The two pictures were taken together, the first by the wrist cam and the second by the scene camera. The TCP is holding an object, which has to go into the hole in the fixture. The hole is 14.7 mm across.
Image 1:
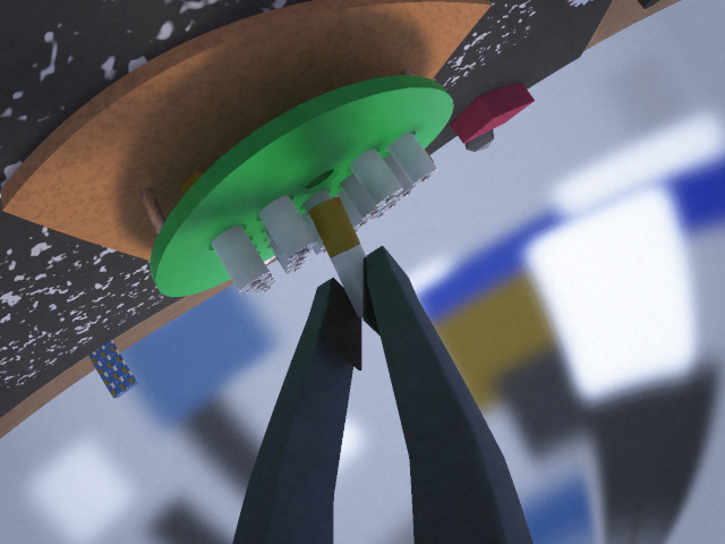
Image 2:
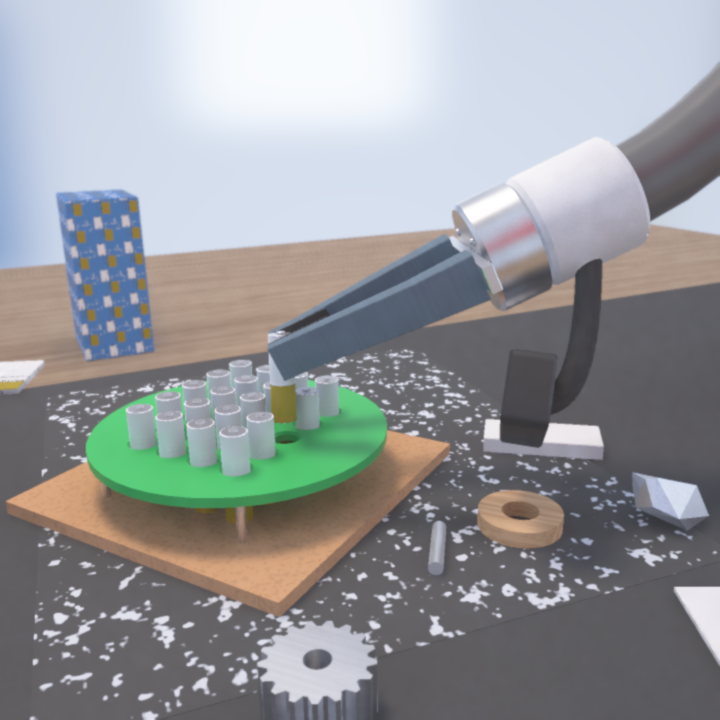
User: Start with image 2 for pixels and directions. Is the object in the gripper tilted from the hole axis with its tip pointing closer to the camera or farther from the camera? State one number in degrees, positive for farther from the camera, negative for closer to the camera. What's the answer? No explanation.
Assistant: -9

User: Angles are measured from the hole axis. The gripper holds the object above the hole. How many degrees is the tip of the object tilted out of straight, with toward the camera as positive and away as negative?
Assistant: +9°

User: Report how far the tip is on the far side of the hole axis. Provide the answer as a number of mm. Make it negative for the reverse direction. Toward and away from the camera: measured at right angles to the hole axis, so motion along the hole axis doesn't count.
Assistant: 4.7

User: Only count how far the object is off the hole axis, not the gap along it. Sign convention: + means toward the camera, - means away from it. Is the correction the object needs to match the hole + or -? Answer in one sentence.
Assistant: The correction is +.
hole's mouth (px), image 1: (321, 181)
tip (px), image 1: (323, 204)
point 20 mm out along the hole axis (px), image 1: (347, 220)
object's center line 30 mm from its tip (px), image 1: (353, 268)
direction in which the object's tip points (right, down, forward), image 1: [-0.42, -0.90, -0.12]
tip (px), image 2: (284, 420)
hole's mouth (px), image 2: (285, 437)
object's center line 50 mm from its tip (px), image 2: (280, 333)
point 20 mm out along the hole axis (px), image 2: (284, 404)
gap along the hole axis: 8.3 mm
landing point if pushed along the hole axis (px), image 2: (285, 433)
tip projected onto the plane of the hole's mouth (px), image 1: (313, 188)

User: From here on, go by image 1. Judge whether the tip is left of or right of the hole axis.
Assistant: left

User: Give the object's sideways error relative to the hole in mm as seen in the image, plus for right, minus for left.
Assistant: -4.3 mm
